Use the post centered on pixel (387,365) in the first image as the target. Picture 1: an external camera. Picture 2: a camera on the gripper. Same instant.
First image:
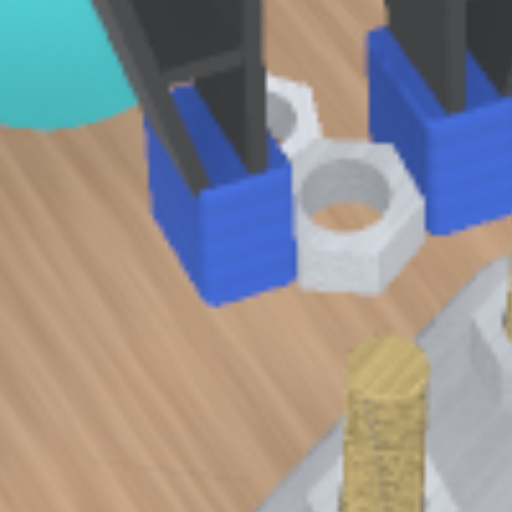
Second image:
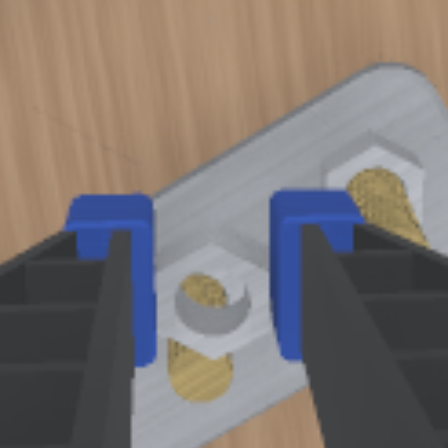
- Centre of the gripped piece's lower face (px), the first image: (347, 238)
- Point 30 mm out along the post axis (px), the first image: (396, 148)
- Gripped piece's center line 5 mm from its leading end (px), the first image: (346, 207)
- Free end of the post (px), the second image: (200, 375)
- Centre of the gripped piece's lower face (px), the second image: (215, 274)
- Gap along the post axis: 2.0 mm
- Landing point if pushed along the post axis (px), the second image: (214, 267)
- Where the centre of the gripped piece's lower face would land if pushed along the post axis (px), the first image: (347, 252)
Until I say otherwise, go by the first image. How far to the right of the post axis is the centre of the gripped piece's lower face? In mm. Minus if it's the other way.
-4.2
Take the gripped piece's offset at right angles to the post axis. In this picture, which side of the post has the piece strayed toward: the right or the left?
It has strayed toward the left.
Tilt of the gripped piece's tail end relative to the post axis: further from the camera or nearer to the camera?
Nearer
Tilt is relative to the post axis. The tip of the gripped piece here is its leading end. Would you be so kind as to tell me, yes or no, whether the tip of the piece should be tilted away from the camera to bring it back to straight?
No
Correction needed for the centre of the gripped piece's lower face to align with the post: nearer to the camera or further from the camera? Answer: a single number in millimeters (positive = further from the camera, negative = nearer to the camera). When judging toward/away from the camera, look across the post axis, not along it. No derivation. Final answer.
-13.6
